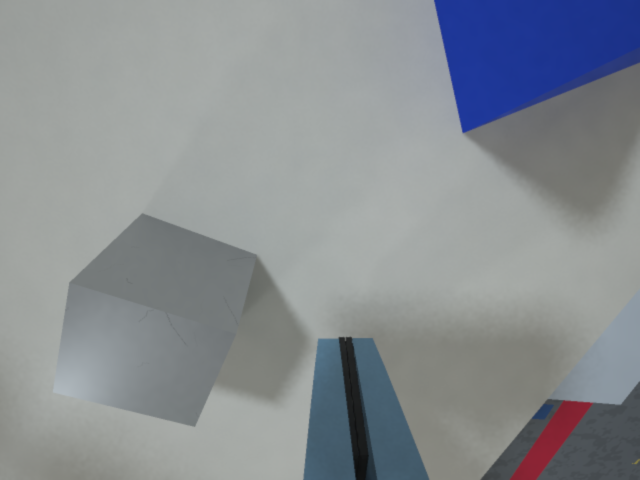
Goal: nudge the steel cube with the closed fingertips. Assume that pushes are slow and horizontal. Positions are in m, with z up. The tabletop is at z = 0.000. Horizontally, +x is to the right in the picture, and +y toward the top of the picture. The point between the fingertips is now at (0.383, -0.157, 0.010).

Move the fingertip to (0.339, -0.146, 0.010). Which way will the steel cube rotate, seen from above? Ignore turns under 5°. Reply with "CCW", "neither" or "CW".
CW
